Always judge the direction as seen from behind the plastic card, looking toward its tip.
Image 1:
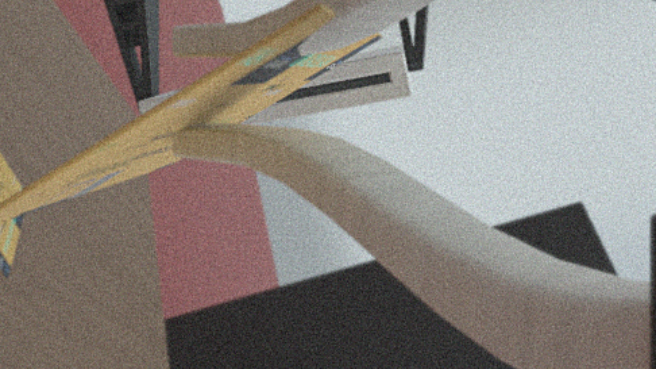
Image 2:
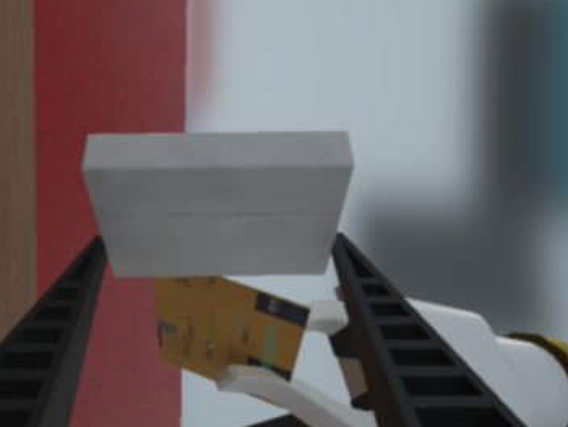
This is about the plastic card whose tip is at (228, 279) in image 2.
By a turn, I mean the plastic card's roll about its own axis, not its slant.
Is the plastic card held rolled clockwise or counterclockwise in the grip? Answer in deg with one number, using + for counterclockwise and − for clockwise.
31
